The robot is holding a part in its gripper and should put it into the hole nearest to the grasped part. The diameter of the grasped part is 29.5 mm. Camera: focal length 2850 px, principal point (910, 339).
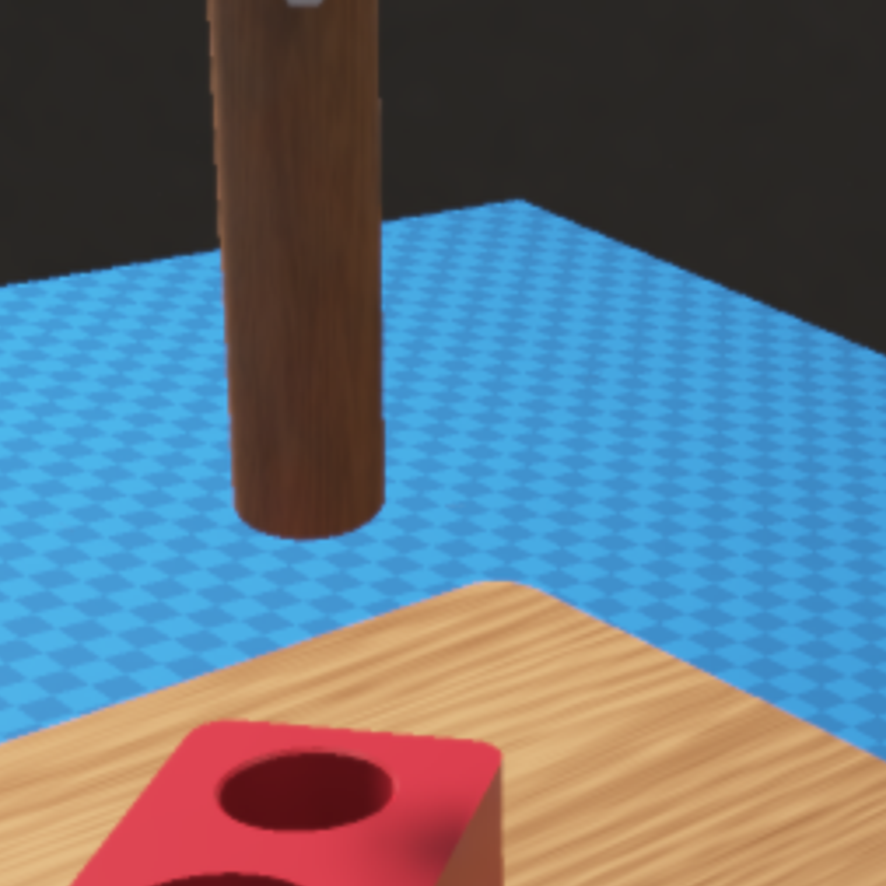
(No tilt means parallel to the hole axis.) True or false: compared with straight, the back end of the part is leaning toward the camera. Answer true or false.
true

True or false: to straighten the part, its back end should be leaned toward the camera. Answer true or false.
false

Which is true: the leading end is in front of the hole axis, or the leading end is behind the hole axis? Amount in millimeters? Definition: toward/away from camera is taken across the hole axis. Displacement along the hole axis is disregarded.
1.7 mm in front

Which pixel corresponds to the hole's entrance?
(307, 788)

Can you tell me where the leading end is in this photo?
(309, 498)

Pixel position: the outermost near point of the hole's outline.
(308, 829)

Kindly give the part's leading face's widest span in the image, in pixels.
152

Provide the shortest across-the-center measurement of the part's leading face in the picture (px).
83

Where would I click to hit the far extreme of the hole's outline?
(306, 749)

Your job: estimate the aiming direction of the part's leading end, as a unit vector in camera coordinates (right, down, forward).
[-0.08, 0.86, 0.50]

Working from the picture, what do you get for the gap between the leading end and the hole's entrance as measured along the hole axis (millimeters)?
64.6

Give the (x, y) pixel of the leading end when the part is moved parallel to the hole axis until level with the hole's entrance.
(318, 791)
